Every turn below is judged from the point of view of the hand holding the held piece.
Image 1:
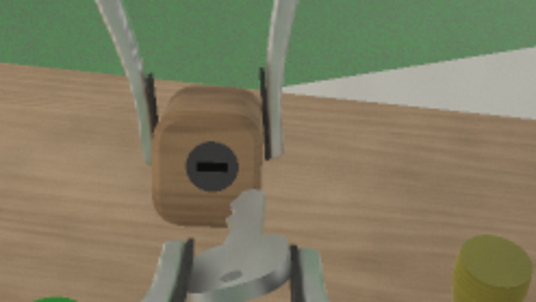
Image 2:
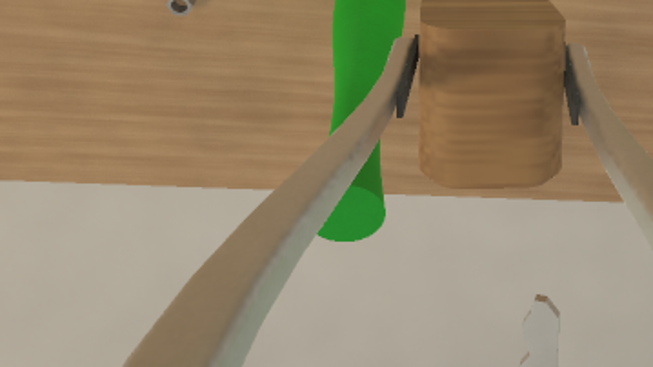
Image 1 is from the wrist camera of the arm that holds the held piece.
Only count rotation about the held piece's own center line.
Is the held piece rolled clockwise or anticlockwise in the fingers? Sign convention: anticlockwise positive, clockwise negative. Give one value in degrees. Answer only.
20
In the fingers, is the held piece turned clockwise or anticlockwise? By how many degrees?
Anticlockwise, 20°
